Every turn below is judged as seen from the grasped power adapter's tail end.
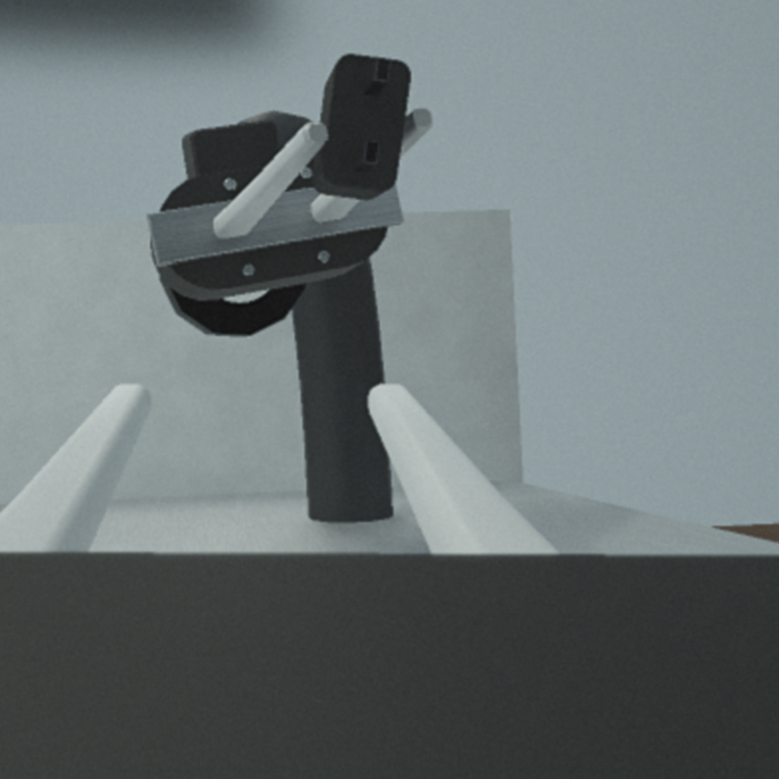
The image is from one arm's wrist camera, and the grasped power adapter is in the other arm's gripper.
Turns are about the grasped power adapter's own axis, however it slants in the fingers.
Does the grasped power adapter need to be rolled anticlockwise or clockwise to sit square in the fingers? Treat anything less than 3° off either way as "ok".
Clockwise
